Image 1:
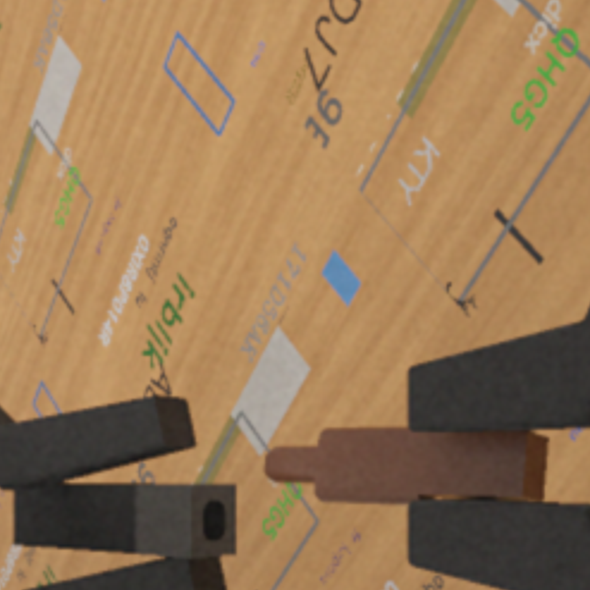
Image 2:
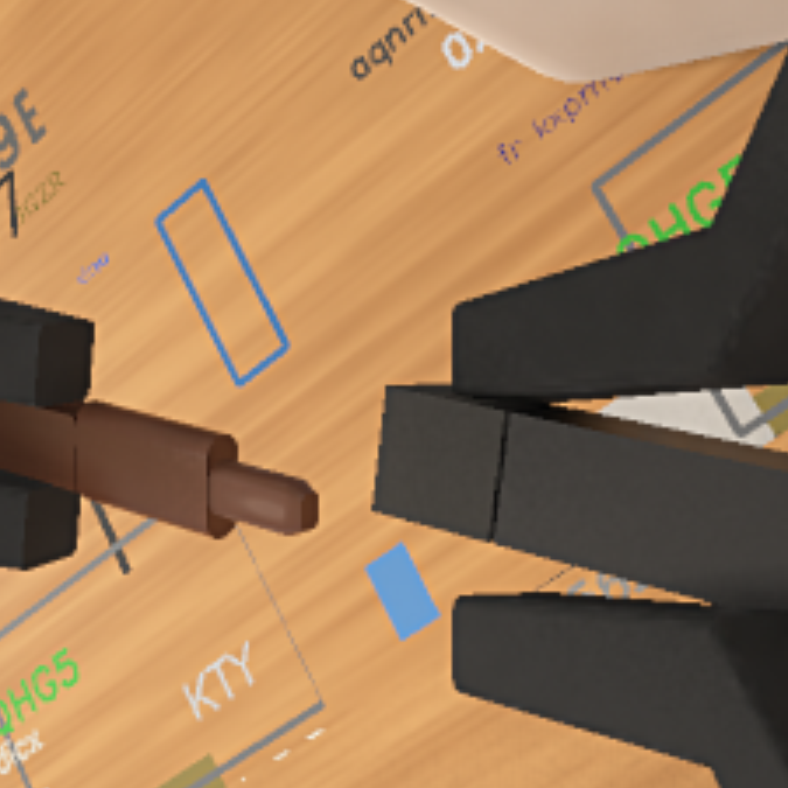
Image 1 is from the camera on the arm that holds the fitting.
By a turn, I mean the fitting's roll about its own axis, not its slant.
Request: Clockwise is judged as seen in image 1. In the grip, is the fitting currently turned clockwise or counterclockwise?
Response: clockwise
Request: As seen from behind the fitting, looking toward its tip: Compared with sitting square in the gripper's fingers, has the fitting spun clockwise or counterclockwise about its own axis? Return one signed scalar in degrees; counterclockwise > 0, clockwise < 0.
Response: -8
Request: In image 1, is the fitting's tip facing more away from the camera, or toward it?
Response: away
